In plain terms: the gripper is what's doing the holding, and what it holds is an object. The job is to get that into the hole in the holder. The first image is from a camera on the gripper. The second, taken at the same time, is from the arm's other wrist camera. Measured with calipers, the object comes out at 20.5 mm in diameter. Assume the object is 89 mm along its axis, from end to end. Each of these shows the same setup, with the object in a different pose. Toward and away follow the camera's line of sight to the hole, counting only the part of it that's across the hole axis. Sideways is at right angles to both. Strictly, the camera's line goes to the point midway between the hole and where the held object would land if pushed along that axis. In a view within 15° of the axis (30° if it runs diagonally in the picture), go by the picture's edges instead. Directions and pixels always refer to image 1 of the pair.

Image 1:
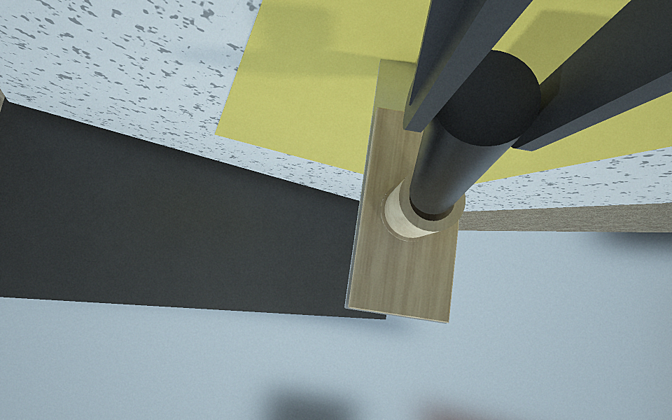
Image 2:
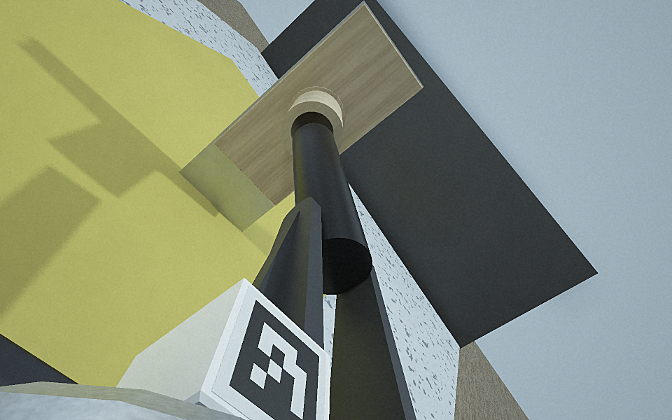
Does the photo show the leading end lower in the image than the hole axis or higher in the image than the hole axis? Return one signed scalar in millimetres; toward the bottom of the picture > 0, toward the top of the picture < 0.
-1
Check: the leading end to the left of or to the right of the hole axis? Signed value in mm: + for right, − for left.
-3
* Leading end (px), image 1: (433, 191)
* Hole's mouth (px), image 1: (432, 198)

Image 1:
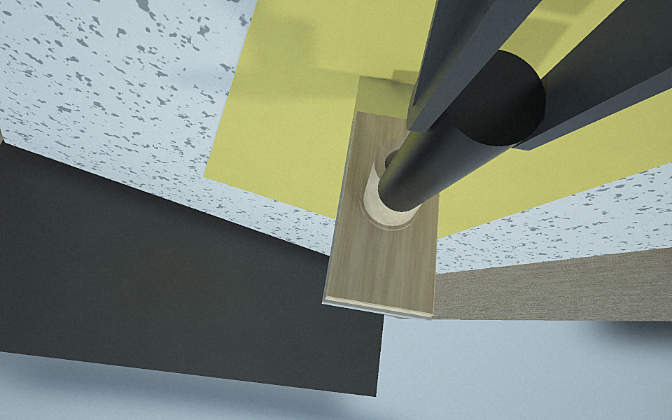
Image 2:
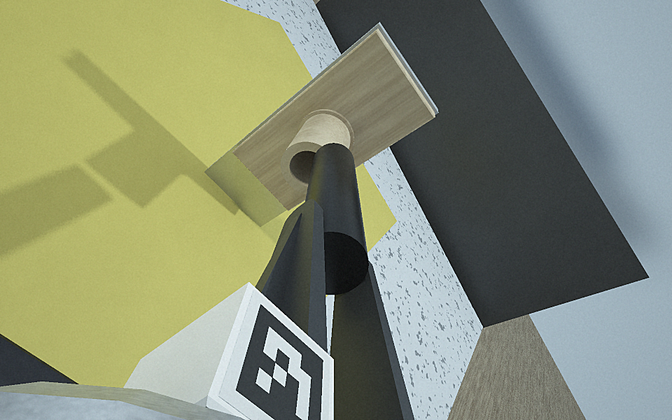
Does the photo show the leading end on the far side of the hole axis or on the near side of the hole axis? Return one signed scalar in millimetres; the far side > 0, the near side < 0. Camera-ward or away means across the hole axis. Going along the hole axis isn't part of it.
-16
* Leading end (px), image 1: (400, 189)
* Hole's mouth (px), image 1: (407, 165)
